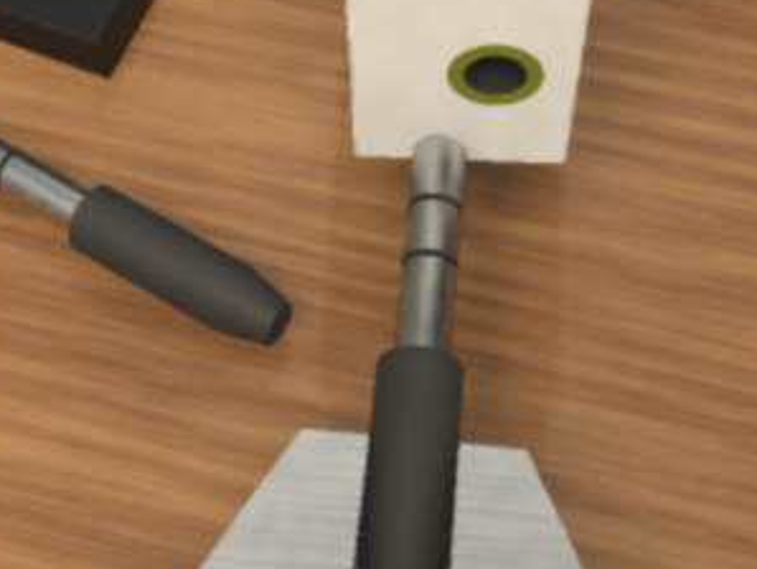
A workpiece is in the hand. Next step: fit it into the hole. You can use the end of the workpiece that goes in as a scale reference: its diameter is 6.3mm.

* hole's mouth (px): (495, 75)
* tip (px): (440, 145)
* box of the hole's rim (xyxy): [463, 55, 527, 95]
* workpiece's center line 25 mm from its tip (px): (423, 329)
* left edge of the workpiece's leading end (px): (421, 144)
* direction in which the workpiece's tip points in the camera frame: [0.08, -0.91, 0.40]
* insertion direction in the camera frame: [0.04, -0.94, 0.33]
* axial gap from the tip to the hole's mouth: 1.3 mm
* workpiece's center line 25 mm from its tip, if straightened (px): (432, 337)
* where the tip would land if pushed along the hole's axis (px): (440, 136)

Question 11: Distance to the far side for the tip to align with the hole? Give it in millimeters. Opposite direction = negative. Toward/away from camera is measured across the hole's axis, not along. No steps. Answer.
-11.6

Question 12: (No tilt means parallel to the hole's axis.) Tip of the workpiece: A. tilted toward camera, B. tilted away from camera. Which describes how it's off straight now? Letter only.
B

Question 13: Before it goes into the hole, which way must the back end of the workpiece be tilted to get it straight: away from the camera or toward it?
The back end must be tilted 4° away from the camera.

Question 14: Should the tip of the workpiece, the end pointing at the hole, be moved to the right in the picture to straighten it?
No
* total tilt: 5°
